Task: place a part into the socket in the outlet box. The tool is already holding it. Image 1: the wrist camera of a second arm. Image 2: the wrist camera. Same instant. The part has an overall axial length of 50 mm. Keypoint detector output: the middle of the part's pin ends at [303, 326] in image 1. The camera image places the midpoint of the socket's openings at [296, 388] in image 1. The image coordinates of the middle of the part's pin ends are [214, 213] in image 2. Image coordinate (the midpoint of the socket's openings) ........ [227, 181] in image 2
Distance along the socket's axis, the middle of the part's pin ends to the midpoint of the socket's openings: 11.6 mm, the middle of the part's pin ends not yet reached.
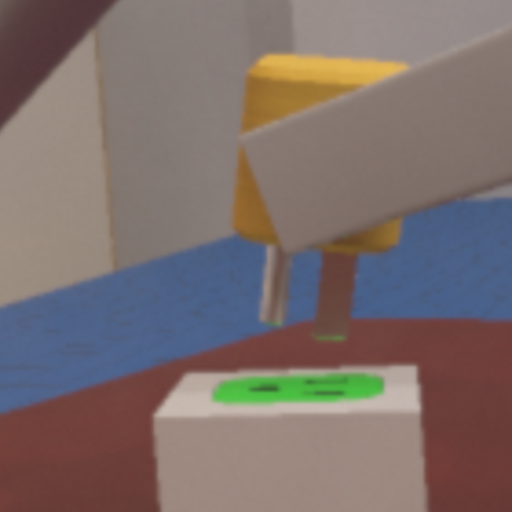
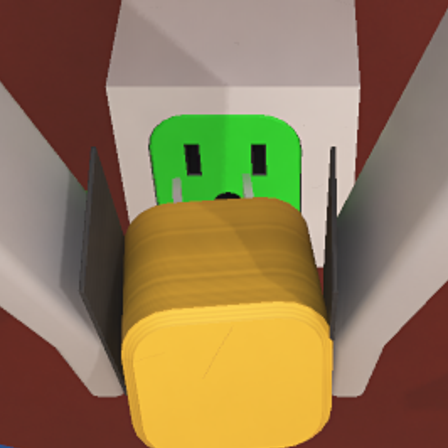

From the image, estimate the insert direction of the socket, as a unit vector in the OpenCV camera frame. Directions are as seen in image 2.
[0.00, -0.80, 0.60]
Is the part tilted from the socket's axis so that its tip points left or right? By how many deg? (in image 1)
10° left
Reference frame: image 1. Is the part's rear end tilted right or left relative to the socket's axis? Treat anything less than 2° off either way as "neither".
Right
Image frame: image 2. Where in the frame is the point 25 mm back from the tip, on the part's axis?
[221, 292]
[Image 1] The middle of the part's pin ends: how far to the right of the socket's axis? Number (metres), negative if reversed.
+0.002
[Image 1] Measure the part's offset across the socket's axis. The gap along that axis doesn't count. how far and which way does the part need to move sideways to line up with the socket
2 mm left
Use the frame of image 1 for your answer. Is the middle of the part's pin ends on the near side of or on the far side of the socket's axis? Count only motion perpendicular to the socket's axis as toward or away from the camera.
Far side
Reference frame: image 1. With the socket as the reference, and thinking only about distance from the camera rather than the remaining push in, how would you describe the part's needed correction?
Closer to the camera
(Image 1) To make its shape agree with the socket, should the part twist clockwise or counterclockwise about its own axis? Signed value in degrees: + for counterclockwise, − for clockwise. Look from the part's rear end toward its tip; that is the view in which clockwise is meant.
0
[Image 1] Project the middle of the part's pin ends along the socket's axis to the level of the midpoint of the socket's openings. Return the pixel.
[308, 385]
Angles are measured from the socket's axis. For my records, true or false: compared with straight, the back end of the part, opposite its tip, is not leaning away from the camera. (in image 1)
True
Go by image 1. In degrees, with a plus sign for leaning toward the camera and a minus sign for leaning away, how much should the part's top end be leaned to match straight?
-7°
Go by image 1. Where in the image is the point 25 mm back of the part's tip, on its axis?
[318, 199]
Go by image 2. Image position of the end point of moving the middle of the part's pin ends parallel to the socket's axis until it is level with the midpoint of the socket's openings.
[216, 173]
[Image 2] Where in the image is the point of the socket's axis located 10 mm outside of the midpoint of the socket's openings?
[225, 216]
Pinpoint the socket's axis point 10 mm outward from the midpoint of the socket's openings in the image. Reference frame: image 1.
[293, 336]
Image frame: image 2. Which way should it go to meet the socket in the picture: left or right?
Right
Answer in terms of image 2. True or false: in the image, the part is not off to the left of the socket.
False
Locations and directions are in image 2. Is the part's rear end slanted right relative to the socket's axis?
Yes
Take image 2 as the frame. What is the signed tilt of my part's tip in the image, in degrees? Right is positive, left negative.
-5°
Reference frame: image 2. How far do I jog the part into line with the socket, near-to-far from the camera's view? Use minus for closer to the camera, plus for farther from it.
+2 mm
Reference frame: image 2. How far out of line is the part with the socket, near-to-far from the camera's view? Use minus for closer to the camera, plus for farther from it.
-2 mm
